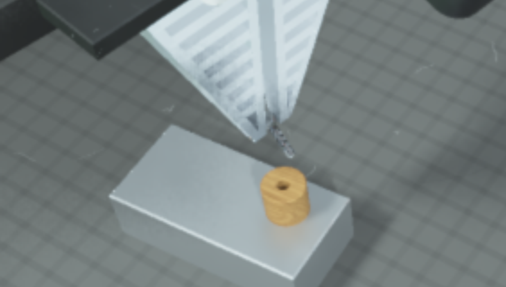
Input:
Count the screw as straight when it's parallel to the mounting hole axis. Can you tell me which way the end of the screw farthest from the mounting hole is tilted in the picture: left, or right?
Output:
Left
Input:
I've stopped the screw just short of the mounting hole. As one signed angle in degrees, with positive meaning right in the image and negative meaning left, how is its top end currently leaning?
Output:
-17°
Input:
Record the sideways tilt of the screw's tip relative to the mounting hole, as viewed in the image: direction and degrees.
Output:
Right, 17°
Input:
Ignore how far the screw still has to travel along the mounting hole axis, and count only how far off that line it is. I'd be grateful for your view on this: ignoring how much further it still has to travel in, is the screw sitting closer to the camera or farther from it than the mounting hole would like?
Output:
farther
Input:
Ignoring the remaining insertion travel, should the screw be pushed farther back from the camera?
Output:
No.
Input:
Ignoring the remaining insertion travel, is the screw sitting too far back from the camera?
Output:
Yes.
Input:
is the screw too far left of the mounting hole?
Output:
no
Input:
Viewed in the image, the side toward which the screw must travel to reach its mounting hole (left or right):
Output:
Left
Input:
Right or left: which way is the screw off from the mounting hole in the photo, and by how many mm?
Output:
Right, 4.3 mm
